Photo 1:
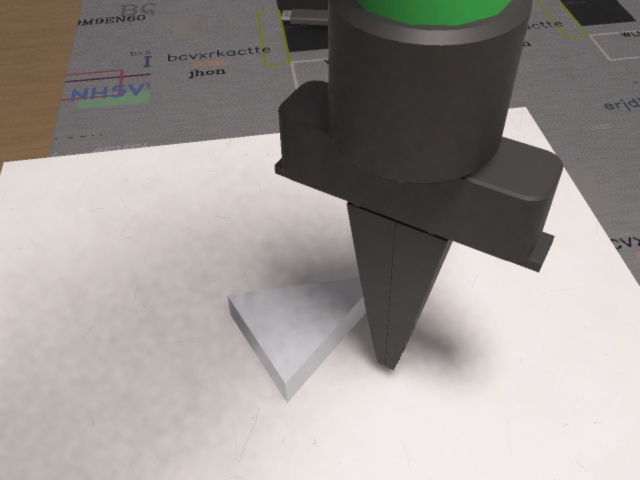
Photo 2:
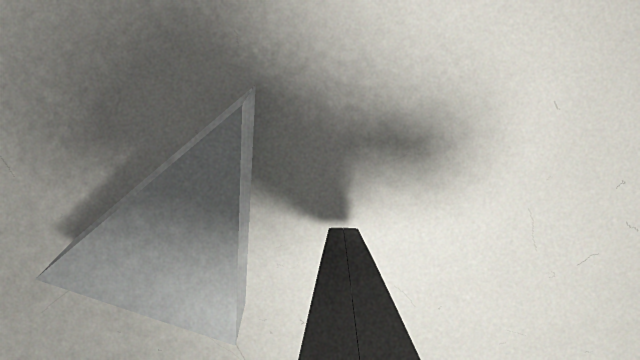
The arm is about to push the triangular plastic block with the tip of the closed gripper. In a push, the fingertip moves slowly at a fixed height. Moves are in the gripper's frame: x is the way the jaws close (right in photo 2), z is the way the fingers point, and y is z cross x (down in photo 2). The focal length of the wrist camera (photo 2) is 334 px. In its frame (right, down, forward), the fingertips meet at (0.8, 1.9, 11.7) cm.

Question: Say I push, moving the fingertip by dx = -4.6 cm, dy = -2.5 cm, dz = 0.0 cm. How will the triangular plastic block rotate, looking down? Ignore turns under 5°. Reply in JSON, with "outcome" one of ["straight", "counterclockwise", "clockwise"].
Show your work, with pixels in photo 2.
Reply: The push goes from (342, 234) to (199, 168).
In photo 2, it goes mostly left.
The center of mass is at (179, 240).
The push's line passes above the center of mass.
Pushing left, above the center of mass, turns it counterclockwise.
Answer: {"outcome": "counterclockwise"}
